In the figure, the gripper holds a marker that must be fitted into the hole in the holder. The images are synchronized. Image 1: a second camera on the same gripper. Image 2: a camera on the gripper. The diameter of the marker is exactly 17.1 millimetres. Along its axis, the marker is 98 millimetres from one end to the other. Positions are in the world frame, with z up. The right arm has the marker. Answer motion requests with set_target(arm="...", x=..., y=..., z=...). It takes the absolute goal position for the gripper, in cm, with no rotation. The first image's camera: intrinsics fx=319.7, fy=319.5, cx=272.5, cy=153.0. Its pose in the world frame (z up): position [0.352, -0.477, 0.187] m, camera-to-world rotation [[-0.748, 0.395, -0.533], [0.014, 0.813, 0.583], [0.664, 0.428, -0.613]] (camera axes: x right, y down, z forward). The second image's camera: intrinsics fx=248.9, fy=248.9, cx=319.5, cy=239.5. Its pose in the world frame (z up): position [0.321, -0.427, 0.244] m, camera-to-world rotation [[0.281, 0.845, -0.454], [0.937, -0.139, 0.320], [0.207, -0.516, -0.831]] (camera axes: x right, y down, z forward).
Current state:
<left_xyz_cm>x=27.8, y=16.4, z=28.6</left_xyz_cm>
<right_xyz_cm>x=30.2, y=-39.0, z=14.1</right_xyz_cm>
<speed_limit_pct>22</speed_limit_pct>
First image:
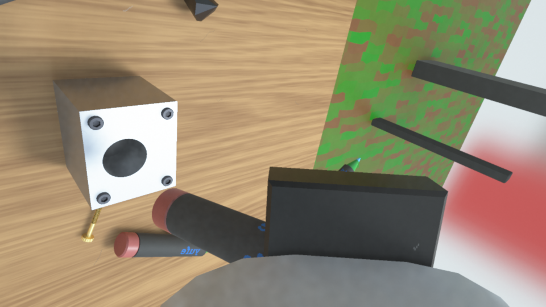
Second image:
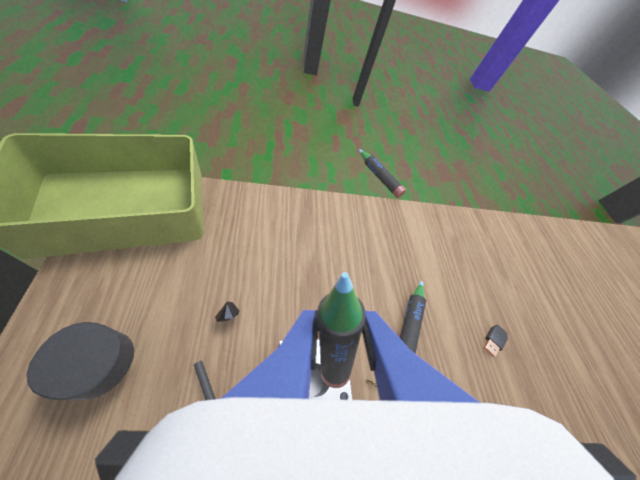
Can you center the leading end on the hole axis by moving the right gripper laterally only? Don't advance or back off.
set_target(arm="right", x=30.3, y=-39.3, z=14.1)
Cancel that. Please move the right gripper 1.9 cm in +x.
set_target(arm="right", x=32.1, y=-39.0, z=14.1)
